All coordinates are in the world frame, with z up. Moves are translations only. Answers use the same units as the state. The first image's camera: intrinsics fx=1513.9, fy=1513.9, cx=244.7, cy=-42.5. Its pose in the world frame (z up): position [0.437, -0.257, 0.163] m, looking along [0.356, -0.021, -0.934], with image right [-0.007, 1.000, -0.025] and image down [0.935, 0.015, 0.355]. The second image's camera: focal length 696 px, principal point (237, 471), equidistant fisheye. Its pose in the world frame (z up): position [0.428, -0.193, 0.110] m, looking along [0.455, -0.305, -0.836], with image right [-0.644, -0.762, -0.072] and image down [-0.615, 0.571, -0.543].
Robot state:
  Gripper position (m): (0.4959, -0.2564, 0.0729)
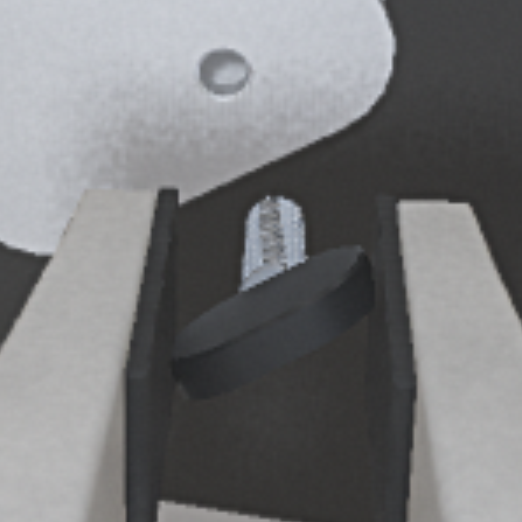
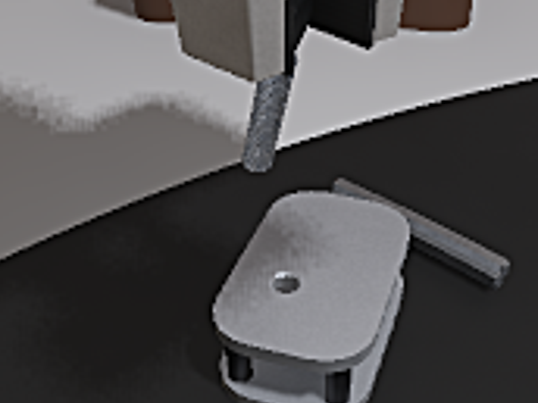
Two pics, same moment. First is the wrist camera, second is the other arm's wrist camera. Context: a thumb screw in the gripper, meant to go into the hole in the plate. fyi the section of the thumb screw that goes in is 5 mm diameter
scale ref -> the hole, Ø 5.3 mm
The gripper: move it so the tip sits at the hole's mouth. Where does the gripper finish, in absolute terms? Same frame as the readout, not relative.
(0.4961, -0.2620, 0.0426)
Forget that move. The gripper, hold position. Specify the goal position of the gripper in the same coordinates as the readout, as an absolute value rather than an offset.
(0.4959, -0.2564, 0.0729)
